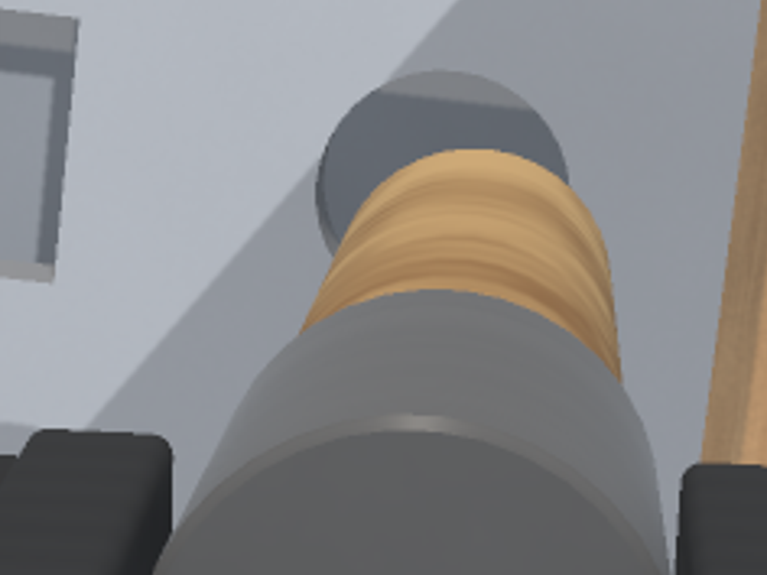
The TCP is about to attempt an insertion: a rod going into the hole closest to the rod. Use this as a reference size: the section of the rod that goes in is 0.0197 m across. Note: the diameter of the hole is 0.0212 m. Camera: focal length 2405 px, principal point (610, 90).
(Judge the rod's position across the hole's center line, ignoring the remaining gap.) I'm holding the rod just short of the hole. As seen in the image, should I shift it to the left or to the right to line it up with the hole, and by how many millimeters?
To the left, 3.6 mm
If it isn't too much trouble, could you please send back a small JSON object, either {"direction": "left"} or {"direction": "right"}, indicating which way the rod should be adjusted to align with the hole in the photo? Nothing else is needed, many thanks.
{"direction": "left"}
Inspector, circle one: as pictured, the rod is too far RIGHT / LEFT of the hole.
Right
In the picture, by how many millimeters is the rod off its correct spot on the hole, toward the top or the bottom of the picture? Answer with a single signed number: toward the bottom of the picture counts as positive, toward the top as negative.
+1.5 mm
